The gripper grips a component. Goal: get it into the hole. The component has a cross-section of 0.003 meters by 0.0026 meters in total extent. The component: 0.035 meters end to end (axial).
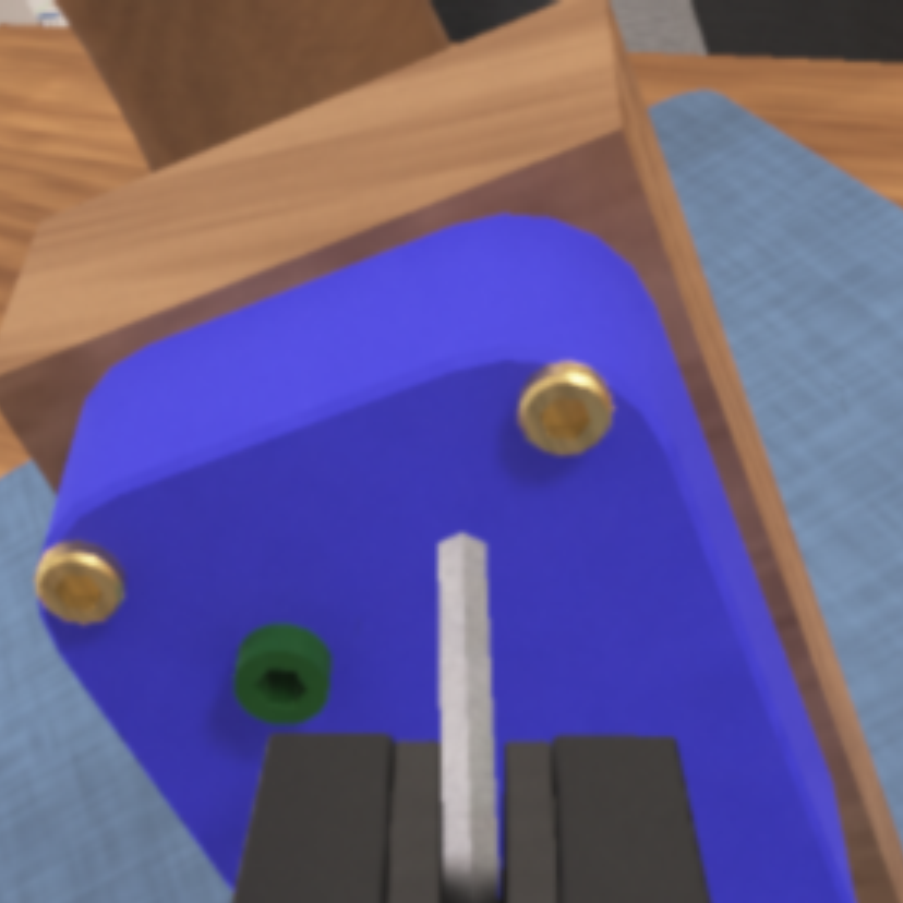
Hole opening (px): x=281, y=688
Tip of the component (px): x=461, y=552
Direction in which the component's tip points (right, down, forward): [-0.03, -0.73, 0.68]

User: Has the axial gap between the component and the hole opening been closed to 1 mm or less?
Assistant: No
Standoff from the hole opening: 14.1 mm
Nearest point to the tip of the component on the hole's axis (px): x=264, y=826
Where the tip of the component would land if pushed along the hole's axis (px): x=463, y=420

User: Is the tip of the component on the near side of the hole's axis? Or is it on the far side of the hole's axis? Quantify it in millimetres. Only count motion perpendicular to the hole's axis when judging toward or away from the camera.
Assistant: 22.8 mm to the near side

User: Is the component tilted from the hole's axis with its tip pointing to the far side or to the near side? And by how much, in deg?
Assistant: 1° to the near side

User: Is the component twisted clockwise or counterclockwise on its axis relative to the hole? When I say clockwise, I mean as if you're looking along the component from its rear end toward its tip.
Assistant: Clockwise
